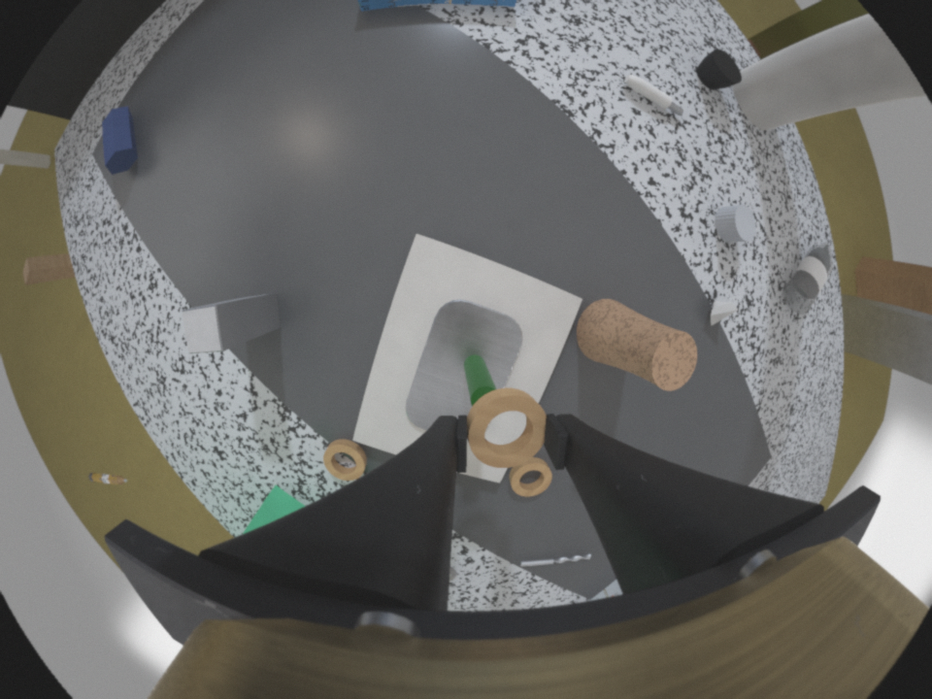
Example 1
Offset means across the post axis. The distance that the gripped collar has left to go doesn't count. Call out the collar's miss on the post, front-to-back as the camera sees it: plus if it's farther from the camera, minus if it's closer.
+5 mm

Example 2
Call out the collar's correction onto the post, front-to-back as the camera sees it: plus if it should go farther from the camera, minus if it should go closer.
-5 mm

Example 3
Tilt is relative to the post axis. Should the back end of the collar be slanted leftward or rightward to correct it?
It should be slanted leftward.

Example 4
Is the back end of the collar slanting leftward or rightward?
It slants rightward.

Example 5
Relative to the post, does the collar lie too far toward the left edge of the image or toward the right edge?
It lies too far toward the right edge.

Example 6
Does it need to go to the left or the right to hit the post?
left
